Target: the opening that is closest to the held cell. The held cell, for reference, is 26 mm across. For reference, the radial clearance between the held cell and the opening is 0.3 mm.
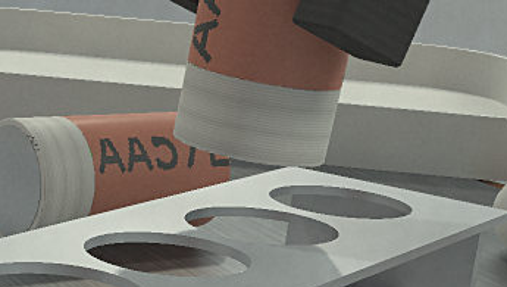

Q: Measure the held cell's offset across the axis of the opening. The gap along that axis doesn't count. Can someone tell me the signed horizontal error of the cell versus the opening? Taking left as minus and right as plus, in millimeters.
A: -3.9 mm
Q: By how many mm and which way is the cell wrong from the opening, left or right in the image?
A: 3.9 mm left
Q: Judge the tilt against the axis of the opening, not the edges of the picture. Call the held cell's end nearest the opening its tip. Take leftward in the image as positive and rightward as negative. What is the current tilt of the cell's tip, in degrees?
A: 5°
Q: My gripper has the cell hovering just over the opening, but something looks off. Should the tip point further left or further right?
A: Further right.
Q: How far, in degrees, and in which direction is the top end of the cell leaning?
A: 5° to the right
